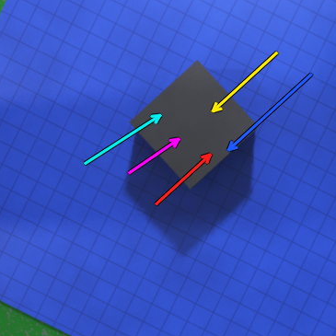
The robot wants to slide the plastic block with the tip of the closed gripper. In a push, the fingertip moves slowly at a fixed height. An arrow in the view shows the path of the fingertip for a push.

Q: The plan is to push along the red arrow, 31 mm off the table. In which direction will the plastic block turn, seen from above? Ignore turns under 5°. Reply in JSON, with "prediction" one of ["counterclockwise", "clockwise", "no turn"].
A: {"prediction": "counterclockwise"}
